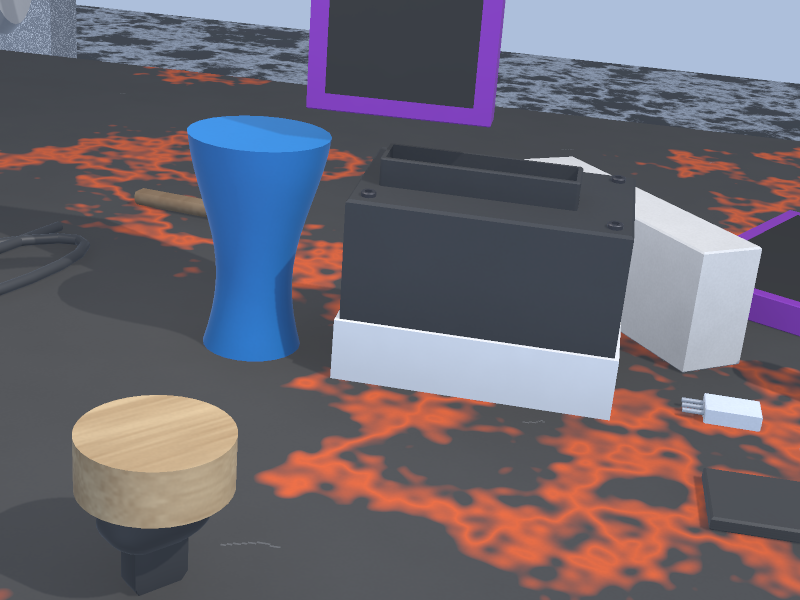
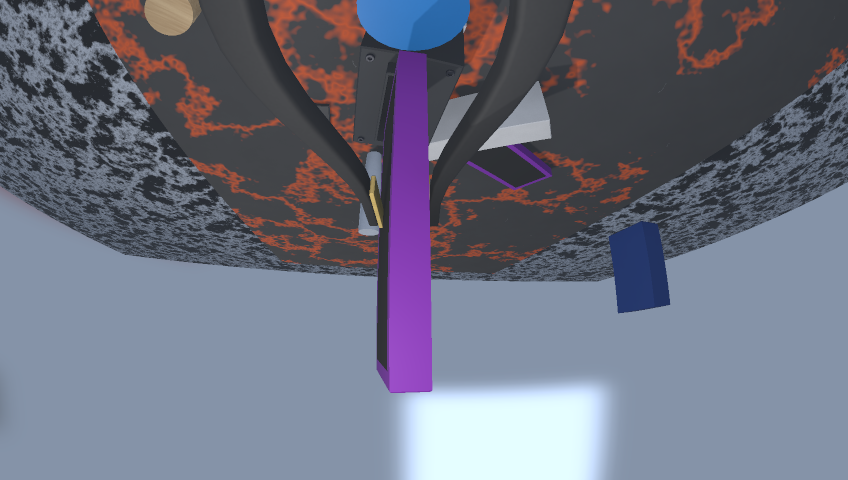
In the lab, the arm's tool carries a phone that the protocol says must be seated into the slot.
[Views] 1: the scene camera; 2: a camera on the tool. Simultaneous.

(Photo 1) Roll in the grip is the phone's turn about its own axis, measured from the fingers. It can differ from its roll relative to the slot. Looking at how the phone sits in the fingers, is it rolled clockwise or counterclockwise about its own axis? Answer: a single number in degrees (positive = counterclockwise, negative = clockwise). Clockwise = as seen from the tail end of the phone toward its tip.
-12
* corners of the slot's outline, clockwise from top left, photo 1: (393, 144), (578, 167), (576, 181), (385, 157)
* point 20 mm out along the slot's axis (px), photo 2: (387, 142)
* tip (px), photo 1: (400, 114)
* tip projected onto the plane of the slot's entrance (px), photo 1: (397, 149)
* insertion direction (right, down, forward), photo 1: [-0.07, 0.90, 0.43]
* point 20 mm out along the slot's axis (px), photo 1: (489, 95)
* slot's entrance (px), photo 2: (392, 113)
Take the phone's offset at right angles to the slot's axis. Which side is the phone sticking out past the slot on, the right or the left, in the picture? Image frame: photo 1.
left
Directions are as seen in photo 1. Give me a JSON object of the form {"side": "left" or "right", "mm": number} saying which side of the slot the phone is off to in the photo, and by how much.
{"side": "left", "mm": 25.3}
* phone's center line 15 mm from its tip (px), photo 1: (404, 63)
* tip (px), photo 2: (402, 96)
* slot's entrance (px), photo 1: (482, 162)
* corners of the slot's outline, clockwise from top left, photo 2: (388, 75), (413, 79), (396, 143), (376, 140)
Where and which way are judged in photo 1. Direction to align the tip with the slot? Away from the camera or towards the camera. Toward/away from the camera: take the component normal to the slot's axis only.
towards
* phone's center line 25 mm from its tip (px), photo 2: (400, 139)
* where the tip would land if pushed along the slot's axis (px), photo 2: (404, 81)
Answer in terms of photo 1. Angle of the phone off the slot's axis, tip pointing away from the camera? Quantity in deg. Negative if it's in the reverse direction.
-5
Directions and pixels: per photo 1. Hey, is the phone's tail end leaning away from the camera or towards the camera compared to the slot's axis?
away
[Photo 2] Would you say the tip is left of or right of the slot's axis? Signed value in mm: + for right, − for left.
3.3
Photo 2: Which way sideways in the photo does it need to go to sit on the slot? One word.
left
